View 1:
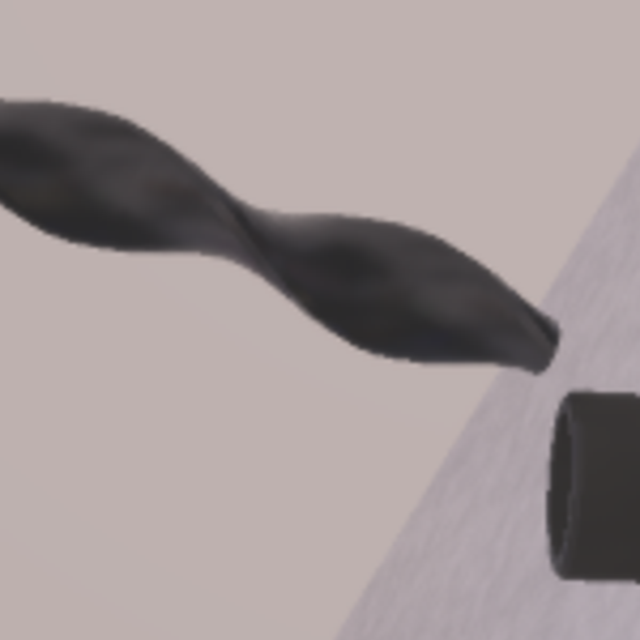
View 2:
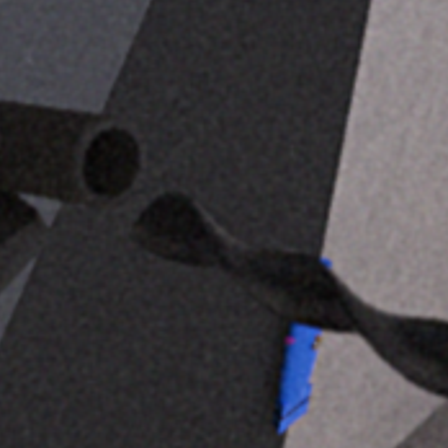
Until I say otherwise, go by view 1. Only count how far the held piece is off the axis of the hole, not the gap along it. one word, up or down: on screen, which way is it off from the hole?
up

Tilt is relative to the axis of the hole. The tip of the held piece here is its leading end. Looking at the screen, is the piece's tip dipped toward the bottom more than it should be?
Yes

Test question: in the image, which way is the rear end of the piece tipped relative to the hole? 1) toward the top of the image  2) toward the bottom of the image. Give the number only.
1
